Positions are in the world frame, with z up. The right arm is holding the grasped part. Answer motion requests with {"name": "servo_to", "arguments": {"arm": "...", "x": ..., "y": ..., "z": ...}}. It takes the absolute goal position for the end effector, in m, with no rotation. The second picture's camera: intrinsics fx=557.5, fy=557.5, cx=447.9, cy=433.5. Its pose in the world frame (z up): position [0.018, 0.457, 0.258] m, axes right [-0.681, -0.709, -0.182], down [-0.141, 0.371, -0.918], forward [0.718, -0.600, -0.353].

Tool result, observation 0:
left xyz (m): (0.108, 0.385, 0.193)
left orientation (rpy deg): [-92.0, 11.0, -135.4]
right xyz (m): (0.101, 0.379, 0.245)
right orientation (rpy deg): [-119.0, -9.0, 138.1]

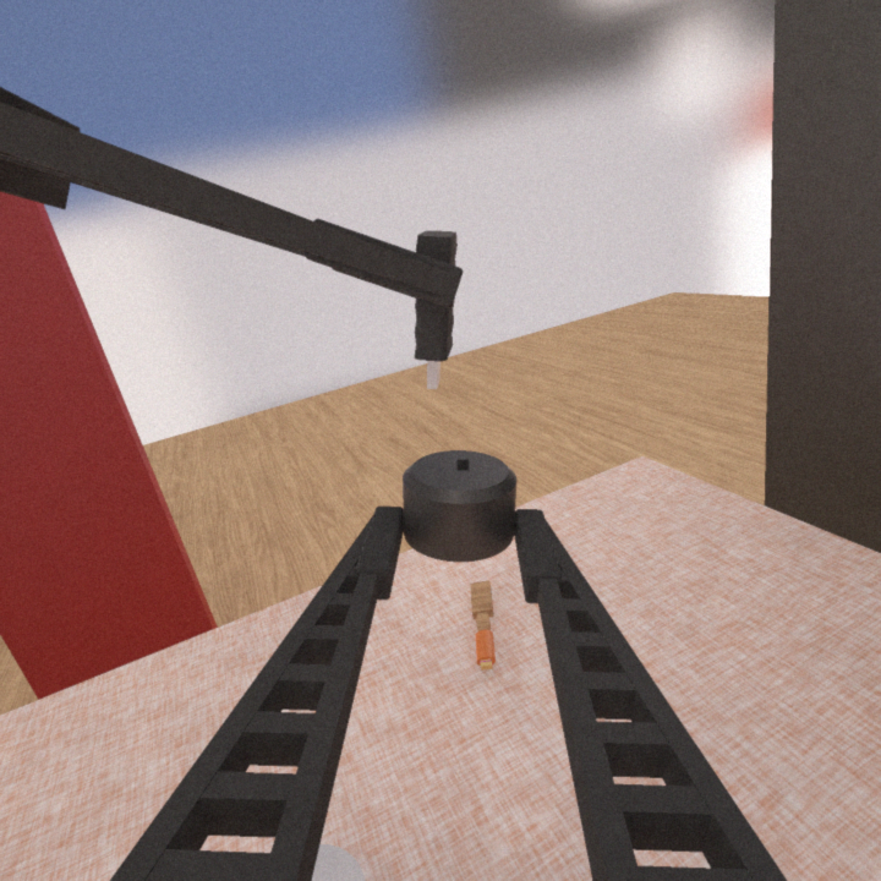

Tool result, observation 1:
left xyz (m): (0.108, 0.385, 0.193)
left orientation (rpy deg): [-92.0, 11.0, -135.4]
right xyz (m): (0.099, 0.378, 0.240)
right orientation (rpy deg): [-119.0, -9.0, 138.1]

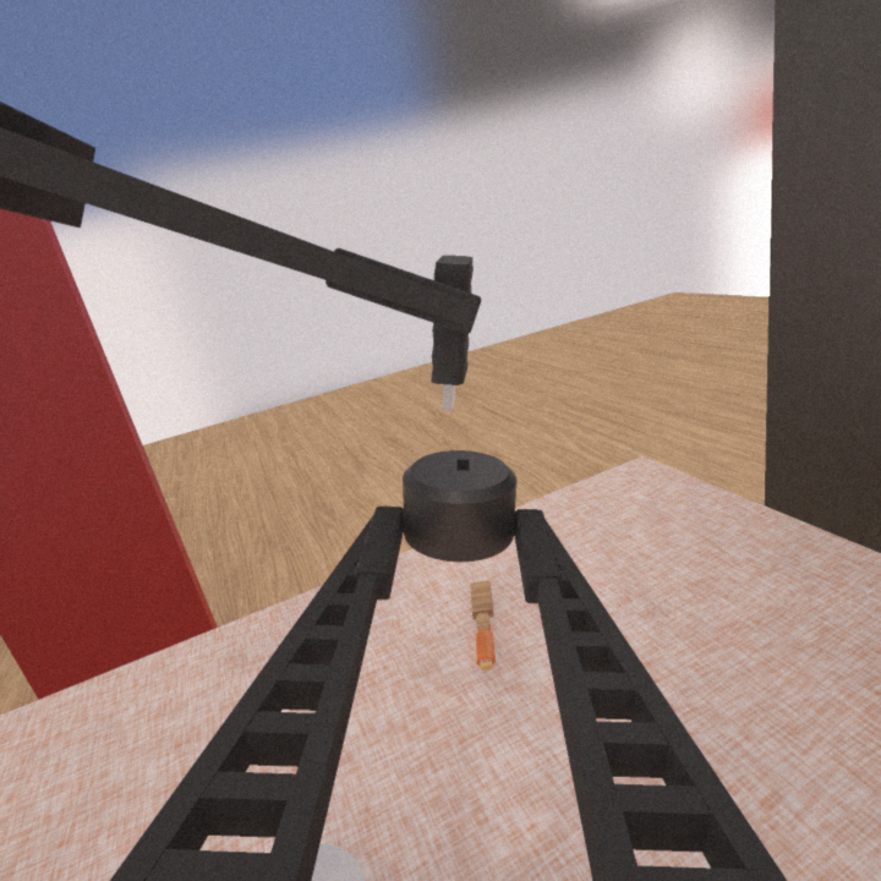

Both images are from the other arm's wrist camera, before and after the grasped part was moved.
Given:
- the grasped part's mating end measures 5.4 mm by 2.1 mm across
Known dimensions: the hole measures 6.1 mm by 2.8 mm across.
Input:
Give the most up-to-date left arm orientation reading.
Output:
[-92.0, 11.0, -135.4]

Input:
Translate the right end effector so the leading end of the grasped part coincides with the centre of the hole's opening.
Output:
{"name": "servo_to", "arguments": {"arm": "right", "x": 0.100, "y": 0.376, "z": 0.225}}
